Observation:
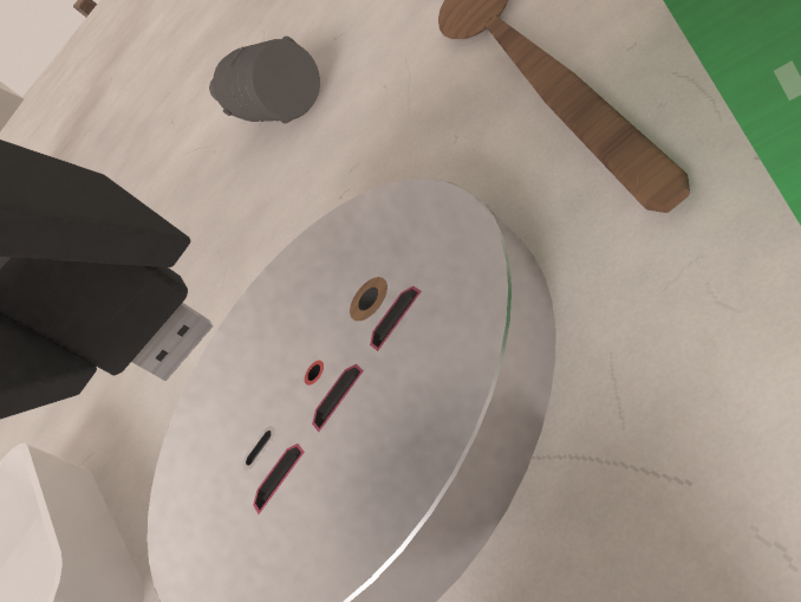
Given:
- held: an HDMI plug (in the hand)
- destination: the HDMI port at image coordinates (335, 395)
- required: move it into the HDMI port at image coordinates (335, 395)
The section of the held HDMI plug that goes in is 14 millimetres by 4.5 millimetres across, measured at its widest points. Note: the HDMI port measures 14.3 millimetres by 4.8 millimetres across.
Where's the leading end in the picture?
[187, 349]
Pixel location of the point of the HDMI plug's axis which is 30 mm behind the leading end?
[48, 263]
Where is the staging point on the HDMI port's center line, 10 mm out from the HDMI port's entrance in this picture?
[300, 374]
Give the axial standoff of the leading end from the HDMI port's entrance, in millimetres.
28.4 mm
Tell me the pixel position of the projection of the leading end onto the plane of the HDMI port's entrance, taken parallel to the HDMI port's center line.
[295, 409]
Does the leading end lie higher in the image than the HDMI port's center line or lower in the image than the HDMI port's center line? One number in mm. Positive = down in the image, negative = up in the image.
6.8
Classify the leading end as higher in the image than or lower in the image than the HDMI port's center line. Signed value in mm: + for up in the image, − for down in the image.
-6.8
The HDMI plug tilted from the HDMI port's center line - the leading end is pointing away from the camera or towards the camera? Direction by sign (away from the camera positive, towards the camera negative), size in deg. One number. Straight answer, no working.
2
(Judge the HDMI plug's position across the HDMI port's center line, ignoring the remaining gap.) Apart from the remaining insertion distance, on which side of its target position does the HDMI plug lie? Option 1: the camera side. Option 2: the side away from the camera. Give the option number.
2
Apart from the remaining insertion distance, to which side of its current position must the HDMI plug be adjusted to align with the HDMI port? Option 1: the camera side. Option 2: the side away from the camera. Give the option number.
1
